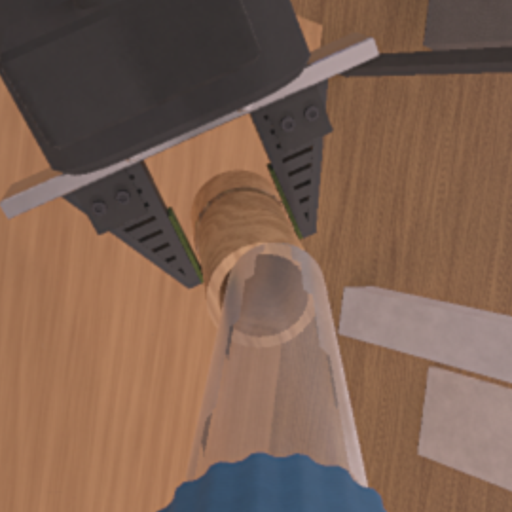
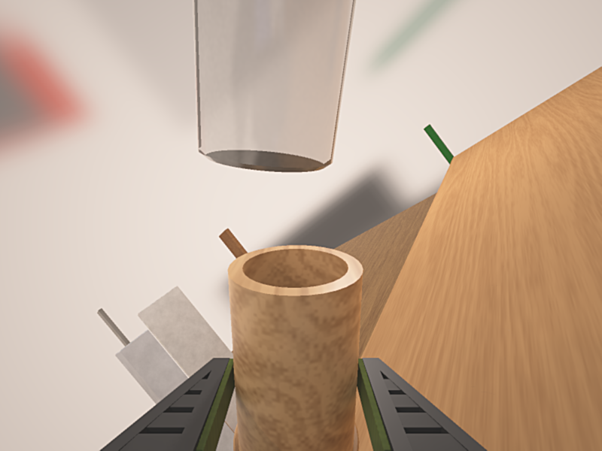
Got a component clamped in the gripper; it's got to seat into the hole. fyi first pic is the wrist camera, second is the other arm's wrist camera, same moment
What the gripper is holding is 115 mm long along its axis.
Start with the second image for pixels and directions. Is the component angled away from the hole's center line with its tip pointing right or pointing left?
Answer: Left
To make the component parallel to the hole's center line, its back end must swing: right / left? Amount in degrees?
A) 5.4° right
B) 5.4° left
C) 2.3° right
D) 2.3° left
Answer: B
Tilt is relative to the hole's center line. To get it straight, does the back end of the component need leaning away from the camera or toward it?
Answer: Away from the camera
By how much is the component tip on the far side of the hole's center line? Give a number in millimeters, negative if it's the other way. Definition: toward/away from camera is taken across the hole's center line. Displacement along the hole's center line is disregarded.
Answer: -13.0
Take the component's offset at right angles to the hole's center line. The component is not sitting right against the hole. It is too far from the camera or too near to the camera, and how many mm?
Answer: Too near to the camera, by 13.0 mm.
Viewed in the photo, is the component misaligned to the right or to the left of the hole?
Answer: Left
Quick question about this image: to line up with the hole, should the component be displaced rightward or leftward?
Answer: It should be displaced rightward.
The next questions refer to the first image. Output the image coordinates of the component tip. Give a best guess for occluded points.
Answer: (276, 288)
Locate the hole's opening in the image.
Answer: (264, 296)
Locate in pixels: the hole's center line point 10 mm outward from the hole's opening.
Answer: (268, 311)
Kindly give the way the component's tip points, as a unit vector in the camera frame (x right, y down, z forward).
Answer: [0.02, -0.21, 0.98]
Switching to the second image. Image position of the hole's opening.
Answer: (295, 264)
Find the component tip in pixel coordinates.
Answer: (267, 159)
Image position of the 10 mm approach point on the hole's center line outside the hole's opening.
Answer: (295, 226)
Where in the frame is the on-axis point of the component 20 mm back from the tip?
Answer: (274, 34)
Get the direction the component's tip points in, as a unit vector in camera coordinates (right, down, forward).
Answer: [-0.10, 0.92, 0.37]
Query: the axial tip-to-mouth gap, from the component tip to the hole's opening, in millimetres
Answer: 26.2 mm
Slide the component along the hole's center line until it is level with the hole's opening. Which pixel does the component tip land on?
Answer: (270, 287)
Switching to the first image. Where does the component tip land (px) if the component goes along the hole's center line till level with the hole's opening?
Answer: (262, 251)
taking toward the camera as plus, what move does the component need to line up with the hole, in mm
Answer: -13.7 mm
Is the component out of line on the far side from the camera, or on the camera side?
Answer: On the camera side, 13.7 mm.
